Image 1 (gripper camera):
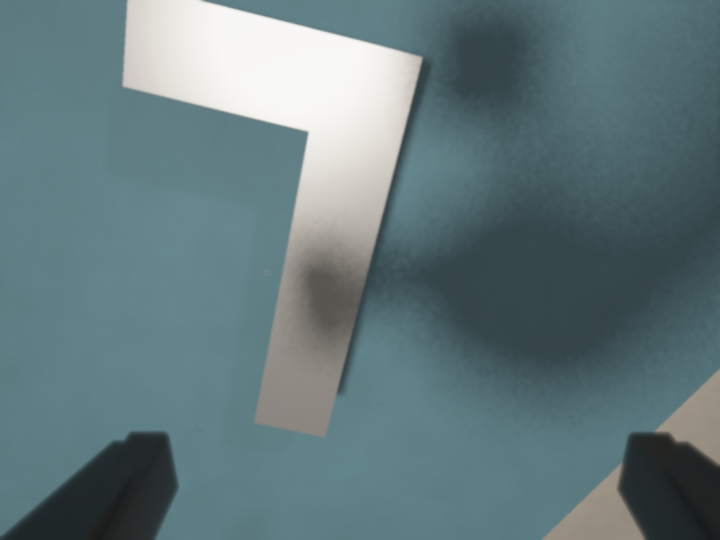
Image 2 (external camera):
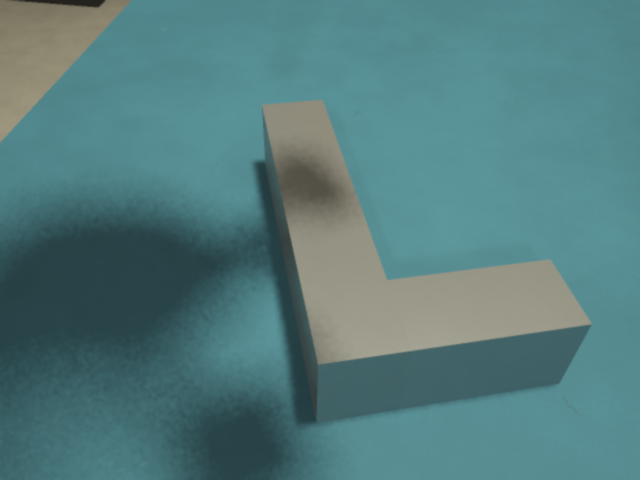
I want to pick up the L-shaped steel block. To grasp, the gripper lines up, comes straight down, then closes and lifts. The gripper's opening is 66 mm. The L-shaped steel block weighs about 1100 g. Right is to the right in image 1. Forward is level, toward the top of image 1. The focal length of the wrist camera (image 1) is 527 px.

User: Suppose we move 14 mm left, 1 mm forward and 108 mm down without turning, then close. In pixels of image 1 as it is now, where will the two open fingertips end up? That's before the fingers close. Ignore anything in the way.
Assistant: (244, 233) and (439, 231)

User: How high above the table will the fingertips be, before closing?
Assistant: 11 mm

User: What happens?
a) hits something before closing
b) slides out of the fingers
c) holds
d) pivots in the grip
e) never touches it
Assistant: d

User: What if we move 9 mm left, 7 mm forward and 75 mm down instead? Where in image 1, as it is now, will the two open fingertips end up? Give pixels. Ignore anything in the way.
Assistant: (236, 248) and (474, 246)

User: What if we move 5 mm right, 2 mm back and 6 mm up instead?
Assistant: (193, 504) and (670, 507)
